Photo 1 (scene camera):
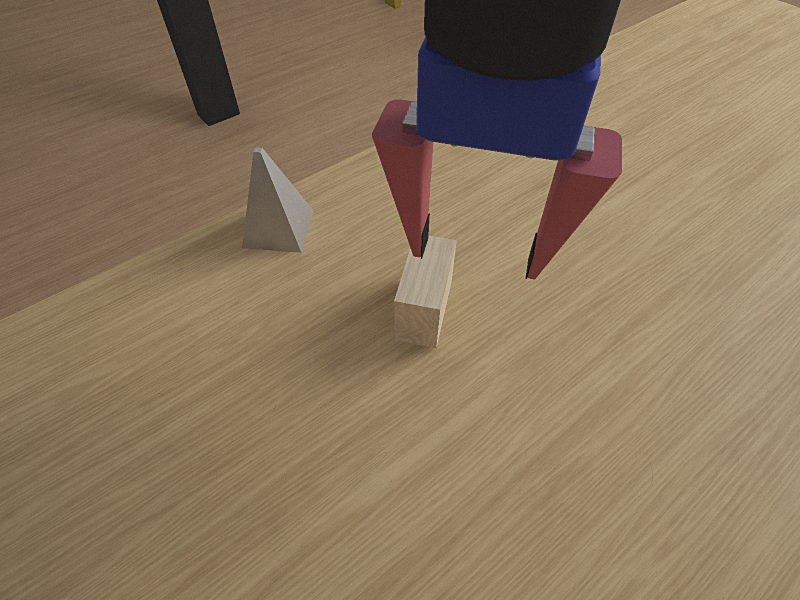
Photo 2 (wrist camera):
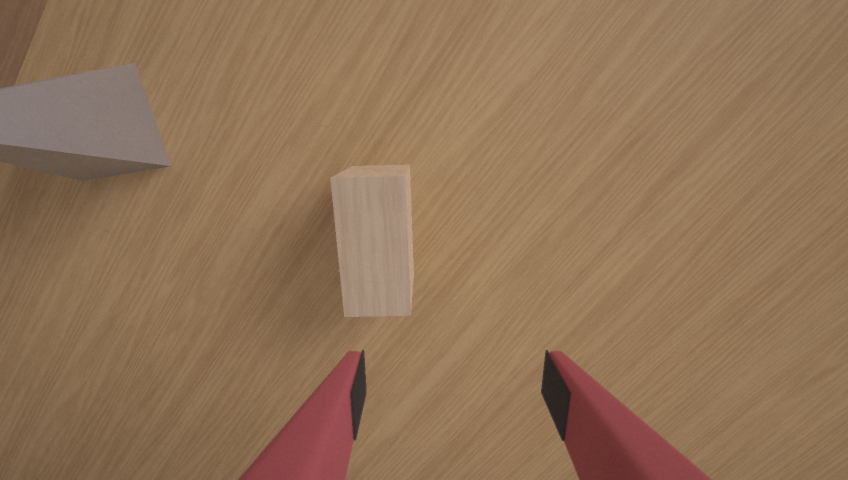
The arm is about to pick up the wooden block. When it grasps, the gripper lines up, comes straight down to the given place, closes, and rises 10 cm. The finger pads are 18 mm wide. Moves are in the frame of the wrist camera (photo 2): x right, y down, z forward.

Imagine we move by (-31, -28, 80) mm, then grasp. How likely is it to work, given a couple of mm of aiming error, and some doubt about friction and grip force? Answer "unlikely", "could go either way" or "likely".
likely
